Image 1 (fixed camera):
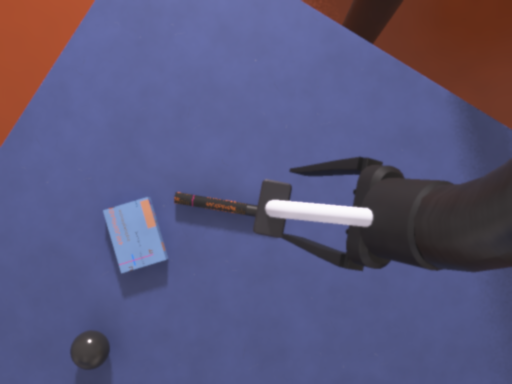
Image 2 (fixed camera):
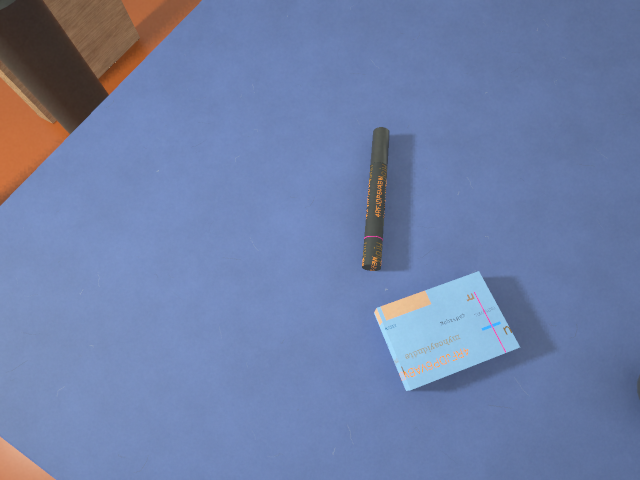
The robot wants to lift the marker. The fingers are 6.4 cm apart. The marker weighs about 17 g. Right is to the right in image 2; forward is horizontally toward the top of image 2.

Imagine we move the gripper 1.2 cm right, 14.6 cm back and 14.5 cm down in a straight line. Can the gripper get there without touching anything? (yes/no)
yes
